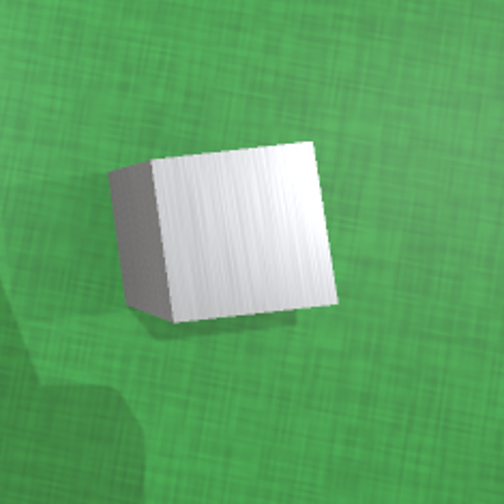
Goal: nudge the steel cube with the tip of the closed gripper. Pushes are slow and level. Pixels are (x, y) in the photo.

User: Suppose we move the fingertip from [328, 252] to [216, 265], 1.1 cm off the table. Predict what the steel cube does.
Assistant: It slides, and turns clockwise by about 35° (seen from above).
